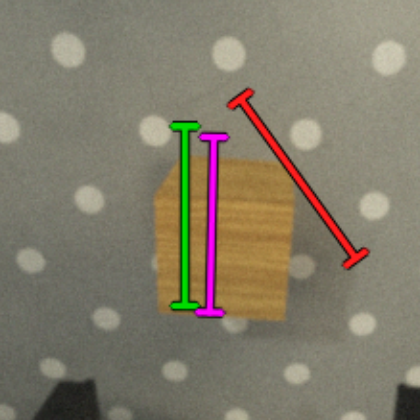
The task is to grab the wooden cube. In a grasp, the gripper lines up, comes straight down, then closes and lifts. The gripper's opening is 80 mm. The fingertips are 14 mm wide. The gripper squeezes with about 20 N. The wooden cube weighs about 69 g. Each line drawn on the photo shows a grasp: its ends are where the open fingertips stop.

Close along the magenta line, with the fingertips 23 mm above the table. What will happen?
It's held firmly, and lifts cleanly.
